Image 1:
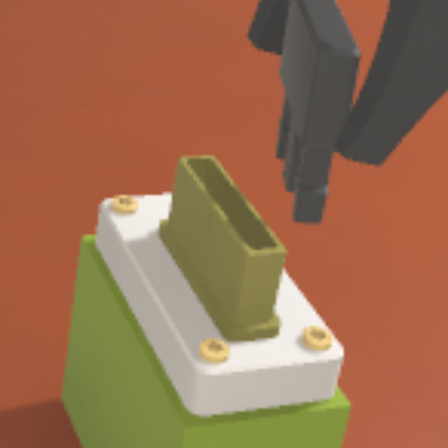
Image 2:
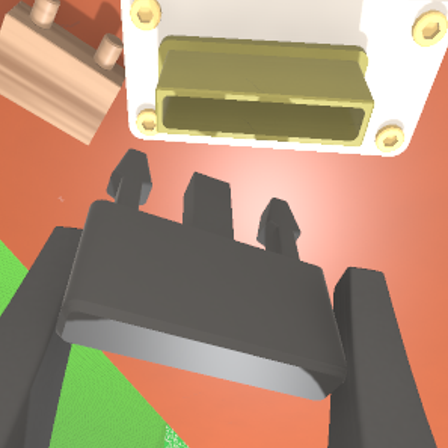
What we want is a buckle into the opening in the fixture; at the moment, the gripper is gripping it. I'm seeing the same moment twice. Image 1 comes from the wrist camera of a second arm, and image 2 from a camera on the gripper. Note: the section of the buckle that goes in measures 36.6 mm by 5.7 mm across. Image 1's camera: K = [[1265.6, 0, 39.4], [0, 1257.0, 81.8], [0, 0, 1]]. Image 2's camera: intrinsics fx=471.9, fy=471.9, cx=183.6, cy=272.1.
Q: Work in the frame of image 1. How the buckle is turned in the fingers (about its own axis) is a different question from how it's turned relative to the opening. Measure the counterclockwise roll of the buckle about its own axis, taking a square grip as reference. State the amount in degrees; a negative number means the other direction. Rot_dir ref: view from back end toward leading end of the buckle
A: -17

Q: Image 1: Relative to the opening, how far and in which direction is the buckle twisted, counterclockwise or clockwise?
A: It's twisted 19° clockwise.

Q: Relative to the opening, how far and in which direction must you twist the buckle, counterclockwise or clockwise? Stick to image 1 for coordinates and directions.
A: Twist it 19° counterclockwise.
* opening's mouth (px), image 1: (229, 201)
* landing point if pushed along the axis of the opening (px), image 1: (289, 219)
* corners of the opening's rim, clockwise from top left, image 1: (184, 159), (210, 157), (279, 247), (250, 250)
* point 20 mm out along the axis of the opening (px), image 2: (262, 177)

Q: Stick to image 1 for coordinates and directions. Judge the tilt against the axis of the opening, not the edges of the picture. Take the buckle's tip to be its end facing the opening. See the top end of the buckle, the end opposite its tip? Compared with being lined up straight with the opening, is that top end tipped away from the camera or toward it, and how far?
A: Away from the camera, 3 degrees.

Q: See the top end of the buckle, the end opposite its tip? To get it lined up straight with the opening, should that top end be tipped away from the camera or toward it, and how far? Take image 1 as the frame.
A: Toward the camera, 3 degrees.
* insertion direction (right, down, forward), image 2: [0.10, -0.70, 0.70]
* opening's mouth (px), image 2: (260, 118)
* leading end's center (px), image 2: (206, 187)
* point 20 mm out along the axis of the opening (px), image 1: (244, 123)

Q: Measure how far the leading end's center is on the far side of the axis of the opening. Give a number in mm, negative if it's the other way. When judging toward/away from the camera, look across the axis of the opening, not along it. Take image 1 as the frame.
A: -2.6

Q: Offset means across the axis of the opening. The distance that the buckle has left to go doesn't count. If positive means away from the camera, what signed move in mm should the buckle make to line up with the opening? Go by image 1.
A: +2.6 mm
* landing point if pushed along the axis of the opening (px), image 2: (209, 163)
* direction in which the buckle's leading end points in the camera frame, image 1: [-0.06, 0.92, 0.39]
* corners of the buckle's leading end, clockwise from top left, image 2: (128, 147), (289, 202), (275, 223), (120, 172)
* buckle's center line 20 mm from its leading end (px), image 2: (207, 257)
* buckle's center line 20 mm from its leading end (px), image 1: (310, 103)
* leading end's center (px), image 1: (297, 186)

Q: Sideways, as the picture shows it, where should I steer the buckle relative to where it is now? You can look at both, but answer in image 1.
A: Further left

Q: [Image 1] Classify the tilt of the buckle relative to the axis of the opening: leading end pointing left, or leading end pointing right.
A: right
